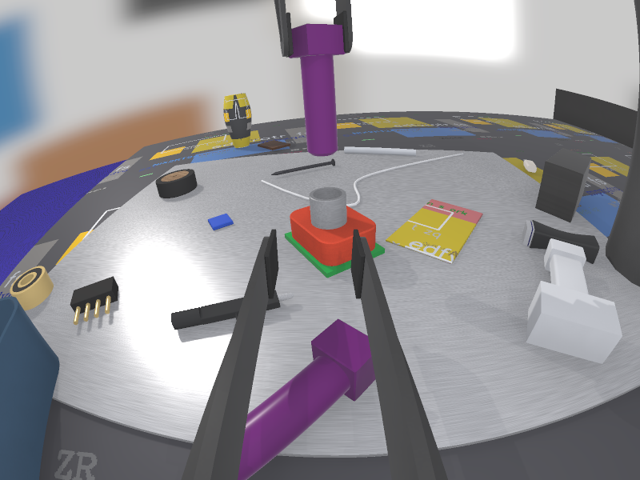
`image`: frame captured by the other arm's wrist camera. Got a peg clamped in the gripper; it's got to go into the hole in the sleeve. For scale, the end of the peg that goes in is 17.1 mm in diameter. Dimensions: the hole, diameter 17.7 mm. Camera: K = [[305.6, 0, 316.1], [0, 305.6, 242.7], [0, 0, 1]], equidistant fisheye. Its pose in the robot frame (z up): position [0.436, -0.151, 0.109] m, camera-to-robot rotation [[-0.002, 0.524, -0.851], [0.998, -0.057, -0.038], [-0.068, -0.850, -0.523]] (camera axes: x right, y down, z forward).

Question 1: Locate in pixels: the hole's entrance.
(327, 193)
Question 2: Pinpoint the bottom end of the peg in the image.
(322, 153)
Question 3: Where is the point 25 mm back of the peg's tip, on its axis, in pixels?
(320, 109)
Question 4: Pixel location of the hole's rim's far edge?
(327, 188)
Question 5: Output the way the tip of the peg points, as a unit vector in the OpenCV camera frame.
[0.06, 0.84, 0.54]
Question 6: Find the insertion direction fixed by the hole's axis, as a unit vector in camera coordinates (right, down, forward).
[0.07, 0.85, 0.52]
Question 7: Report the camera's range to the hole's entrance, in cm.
18.4 cm
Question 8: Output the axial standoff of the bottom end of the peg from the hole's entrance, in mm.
25.7
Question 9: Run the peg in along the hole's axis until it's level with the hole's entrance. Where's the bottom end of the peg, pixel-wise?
(325, 194)
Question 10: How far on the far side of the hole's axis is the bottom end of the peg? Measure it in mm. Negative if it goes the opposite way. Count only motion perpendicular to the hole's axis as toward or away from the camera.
-1.4
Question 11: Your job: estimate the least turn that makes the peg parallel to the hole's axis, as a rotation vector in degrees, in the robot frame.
[0, -1, 0]
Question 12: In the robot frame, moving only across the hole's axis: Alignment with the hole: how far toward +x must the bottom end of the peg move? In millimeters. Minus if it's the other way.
-1.4
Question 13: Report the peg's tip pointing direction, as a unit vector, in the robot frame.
[-0.02, 0.00, -1.00]
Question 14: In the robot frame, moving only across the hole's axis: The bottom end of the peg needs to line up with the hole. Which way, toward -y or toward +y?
+y
